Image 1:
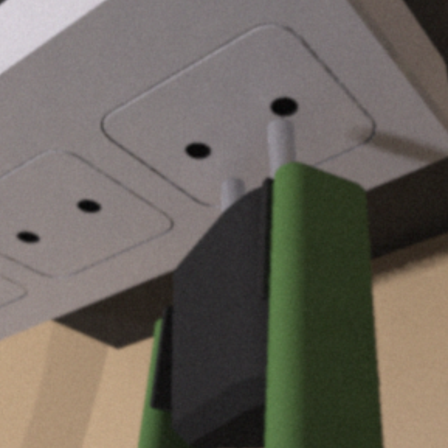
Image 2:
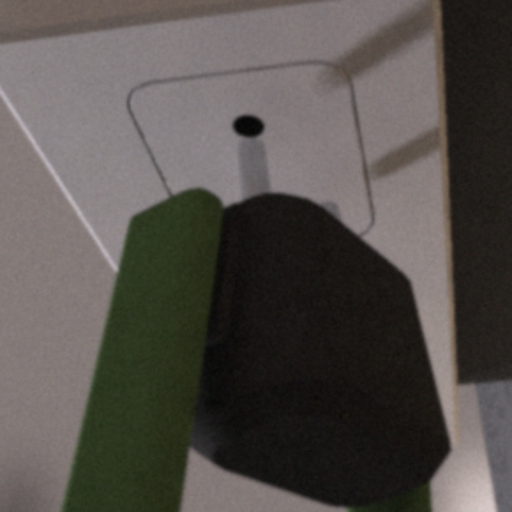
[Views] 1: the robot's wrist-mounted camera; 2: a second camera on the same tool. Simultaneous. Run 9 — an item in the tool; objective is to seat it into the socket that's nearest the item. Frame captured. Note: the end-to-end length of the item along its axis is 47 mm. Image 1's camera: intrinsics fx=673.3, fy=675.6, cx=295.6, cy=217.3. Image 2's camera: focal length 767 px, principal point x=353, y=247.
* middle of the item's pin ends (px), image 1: x=255, y=155
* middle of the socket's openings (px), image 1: x=239, y=129
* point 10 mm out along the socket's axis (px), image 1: x=237, y=175
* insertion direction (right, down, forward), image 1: [-0.02, -0.82, 0.57]
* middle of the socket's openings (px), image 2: x=262, y=170
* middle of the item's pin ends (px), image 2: x=290, y=179
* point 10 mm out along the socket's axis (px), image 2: x=260, y=219
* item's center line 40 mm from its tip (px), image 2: x=325, y=416
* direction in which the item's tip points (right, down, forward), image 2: [-0.16, -0.78, 0.60]
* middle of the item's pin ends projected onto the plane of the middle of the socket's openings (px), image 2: x=290, y=166
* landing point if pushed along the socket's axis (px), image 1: x=255, y=143
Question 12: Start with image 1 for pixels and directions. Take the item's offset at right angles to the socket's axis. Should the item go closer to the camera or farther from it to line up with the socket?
Closer
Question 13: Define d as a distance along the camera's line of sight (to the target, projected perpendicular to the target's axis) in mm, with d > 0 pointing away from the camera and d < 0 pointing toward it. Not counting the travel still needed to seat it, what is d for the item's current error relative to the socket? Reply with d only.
3
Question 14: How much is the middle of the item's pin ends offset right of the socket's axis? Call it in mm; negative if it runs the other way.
3
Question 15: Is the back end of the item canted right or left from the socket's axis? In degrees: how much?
right, 3.8°
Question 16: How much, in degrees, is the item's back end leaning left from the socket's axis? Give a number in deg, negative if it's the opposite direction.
-3.8
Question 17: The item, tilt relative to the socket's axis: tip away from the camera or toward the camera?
toward
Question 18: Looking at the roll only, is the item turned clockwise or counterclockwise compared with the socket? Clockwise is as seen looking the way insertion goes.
counterclockwise
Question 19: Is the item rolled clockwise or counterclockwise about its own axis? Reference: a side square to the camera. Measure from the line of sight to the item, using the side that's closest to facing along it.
clockwise
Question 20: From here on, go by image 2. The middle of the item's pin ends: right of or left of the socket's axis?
right
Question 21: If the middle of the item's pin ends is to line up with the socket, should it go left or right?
left
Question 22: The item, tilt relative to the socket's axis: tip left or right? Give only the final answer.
left
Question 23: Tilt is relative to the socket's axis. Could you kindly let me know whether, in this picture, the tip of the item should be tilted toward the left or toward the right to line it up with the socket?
The tip should be tilted toward the right.
